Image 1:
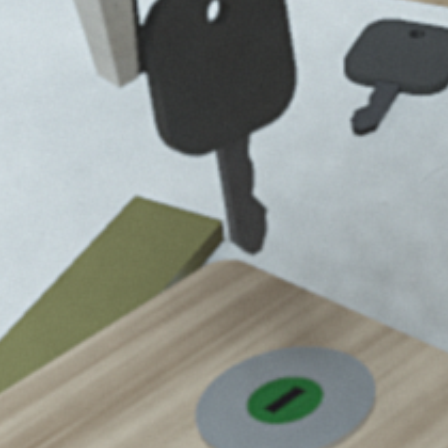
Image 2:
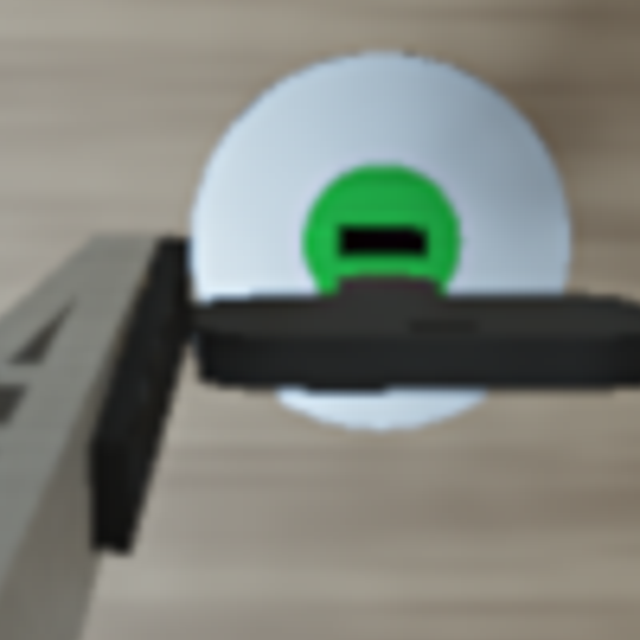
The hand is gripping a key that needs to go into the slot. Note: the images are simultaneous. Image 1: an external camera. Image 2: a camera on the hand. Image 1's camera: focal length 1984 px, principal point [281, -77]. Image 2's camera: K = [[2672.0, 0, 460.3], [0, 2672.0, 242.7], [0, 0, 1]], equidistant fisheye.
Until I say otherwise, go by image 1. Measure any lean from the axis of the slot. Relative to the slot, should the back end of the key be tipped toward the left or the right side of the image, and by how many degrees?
Toward the left side, 2 degrees
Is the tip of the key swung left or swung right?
It's swung left.
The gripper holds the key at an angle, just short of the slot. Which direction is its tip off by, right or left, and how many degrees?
Left, 2 degrees
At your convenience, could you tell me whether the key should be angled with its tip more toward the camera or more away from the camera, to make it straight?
Away
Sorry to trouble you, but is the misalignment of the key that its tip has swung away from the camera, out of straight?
No
